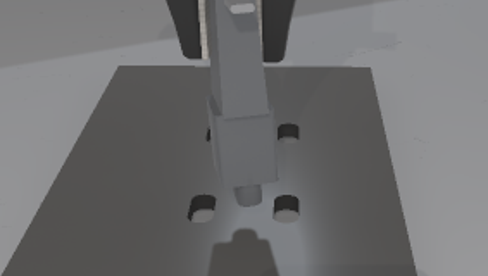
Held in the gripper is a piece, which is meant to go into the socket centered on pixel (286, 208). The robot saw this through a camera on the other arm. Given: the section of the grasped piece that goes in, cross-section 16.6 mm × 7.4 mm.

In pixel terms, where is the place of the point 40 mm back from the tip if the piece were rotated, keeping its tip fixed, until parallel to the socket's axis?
(241, 56)
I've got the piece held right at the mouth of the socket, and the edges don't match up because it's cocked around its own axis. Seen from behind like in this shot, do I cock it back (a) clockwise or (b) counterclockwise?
a
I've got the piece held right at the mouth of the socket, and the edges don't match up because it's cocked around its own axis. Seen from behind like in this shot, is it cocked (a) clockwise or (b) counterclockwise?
b
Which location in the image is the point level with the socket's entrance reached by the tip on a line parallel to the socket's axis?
(248, 222)
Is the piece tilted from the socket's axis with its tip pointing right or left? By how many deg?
right, 3 degrees
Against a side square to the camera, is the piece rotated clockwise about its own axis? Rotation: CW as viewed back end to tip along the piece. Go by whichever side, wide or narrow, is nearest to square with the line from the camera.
no
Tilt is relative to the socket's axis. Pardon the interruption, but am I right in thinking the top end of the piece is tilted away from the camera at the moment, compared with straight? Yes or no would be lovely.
Yes
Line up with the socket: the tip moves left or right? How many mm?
right, 11.7 mm
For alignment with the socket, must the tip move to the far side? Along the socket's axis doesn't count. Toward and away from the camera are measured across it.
yes
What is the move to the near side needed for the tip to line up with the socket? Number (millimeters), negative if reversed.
-7.5
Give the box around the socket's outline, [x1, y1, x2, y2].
[273, 195, 298, 223]
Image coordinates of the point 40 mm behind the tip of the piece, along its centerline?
(234, 52)
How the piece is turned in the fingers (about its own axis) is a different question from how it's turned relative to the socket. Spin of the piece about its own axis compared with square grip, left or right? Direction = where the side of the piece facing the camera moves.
right
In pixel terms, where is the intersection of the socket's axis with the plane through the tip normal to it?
(286, 182)
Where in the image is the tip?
(247, 195)
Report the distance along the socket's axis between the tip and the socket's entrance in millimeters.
8.9 mm
